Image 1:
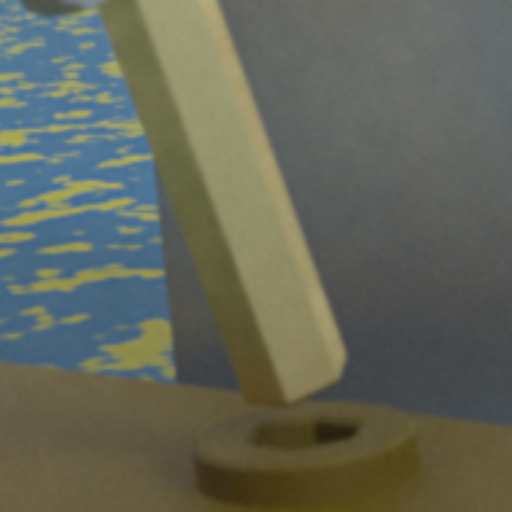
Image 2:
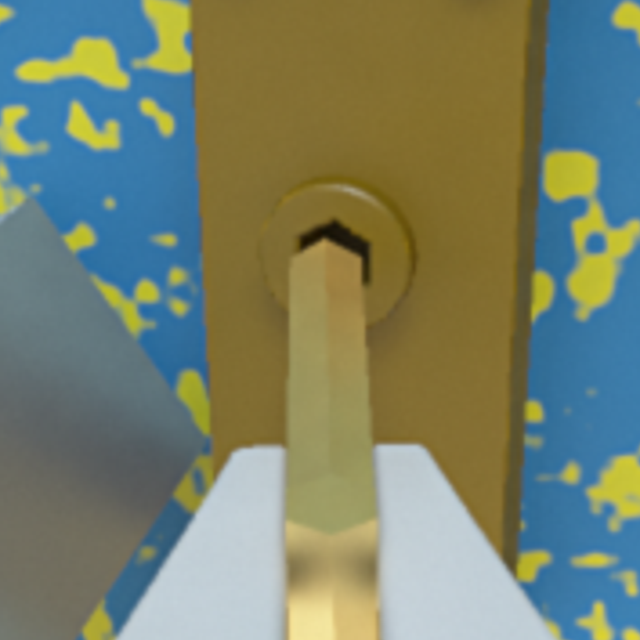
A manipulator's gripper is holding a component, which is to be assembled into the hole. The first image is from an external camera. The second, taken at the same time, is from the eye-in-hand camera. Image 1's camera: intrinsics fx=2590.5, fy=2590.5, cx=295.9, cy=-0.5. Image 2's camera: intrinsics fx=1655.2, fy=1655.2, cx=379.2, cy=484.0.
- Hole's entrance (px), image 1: (303, 431)
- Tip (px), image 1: (298, 384)
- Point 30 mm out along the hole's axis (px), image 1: (265, 56)
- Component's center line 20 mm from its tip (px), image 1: (213, 155)
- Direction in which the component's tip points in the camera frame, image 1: [0.33, 0.92, 0.23]
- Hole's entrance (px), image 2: (333, 261)
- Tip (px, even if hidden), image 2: (325, 273)
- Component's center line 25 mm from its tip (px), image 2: (328, 392)
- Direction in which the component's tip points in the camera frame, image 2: [-0.04, -0.57, 0.82]
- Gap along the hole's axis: 3.8 mm
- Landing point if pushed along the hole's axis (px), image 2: (334, 260)
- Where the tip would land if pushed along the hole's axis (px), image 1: (303, 432)
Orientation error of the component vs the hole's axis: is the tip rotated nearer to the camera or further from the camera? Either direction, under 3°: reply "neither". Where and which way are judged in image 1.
Further
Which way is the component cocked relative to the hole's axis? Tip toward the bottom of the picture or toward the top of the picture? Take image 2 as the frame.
Up
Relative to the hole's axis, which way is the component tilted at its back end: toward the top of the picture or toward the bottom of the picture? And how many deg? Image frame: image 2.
6° down
